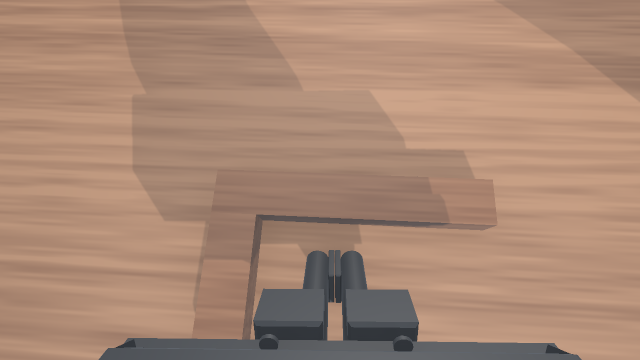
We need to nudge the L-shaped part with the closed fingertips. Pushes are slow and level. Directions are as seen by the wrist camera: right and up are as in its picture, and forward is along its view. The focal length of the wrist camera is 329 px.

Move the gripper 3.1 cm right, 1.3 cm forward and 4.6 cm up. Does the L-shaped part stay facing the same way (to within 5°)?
No.

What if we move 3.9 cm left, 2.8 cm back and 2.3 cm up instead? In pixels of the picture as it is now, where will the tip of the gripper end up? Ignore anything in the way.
[217, 213]
